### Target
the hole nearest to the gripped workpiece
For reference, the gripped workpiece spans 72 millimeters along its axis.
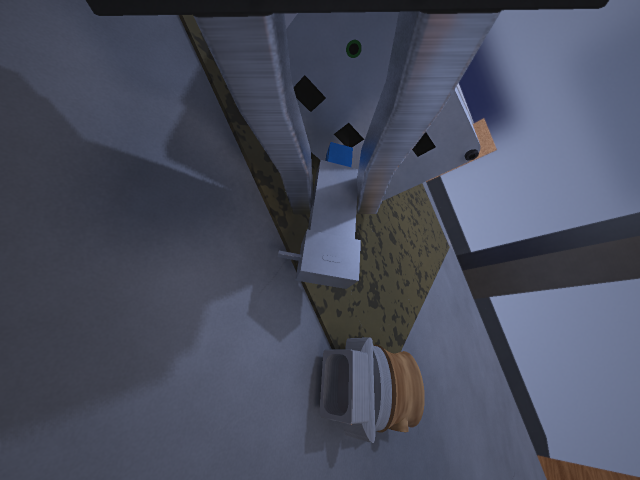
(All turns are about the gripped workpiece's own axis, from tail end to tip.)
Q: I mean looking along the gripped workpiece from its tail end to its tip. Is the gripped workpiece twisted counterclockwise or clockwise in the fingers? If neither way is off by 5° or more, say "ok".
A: Clockwise
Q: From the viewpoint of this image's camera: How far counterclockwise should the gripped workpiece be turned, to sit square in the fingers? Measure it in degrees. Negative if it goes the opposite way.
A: 13.8
